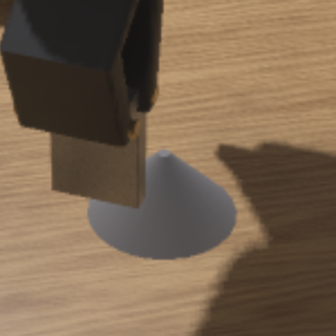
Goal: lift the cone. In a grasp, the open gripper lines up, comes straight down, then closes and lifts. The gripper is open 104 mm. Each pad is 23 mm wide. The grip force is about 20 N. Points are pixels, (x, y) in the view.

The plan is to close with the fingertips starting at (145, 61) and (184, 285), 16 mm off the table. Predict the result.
It slips out of the fingers as they lift.
